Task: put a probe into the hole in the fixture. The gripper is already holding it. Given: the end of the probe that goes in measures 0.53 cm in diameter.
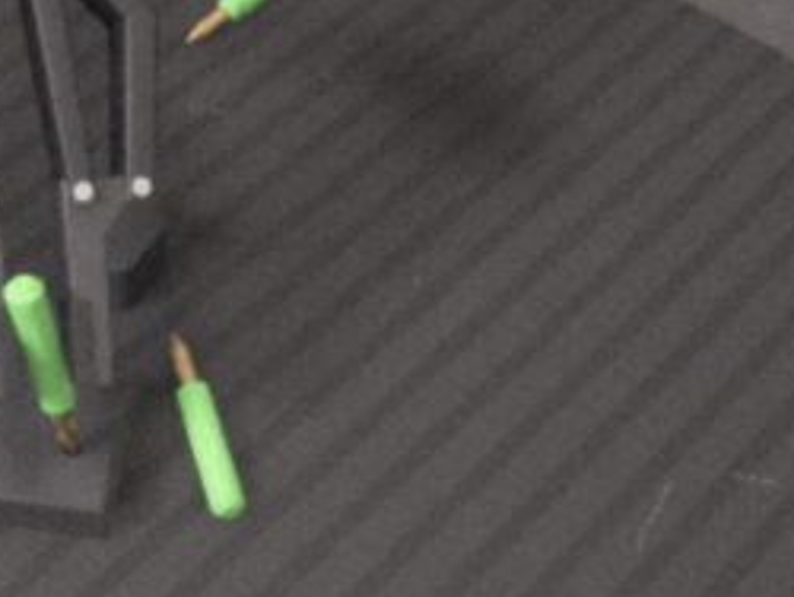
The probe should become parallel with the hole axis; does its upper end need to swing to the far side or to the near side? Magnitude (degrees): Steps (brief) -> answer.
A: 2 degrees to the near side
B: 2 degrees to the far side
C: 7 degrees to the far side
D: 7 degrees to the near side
Tip at [74, 453]
50 mm back along its center line: [36, 332]
If it were straight, that would be at [62, 346]
The difference has a component of 18.4 px to the far side
At about 3.04 px/mm, that's 18.4 / 3.04 = 6.1 mm
Its upper end leans asin(6.1 / 50) = 7° that way, so its tip points to the near side
Answer: D
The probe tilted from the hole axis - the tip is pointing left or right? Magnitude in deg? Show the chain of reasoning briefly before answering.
Tip at [74, 453]
50 mm back along its center line: [36, 332]
If it were straight, that would be at [62, 346]
The difference has a component of 23.7 px left
At about 3.88 px/mm, that's 23.7 / 3.88 = 6.1 mm
Its upper end leans asin(6.1 / 50) = 7° that way, so its tip points right
Answer: Right, 7 degrees
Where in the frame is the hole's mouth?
[73, 446]
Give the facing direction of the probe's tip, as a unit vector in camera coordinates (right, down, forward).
[0.14, 0.63, 0.77]
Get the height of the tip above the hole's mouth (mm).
0.2 mm
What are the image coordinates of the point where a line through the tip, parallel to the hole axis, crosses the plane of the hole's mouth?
[74, 453]
